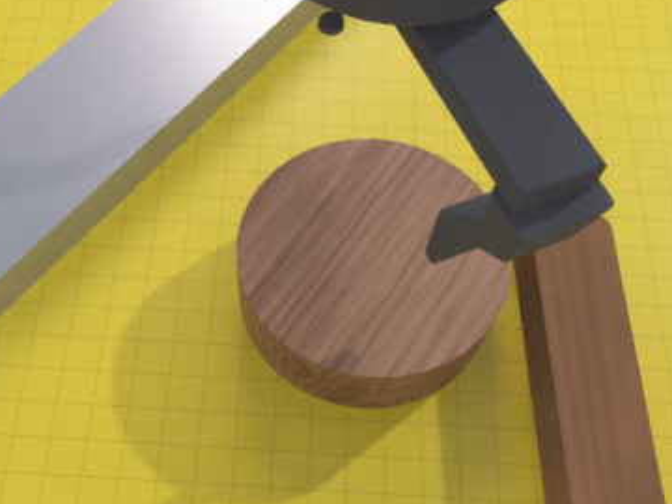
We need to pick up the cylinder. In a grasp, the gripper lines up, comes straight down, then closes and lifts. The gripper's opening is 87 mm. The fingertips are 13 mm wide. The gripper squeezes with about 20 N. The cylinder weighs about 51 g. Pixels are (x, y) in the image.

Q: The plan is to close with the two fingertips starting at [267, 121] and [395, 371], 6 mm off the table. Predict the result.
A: A finger hits the cylinder on the way in.
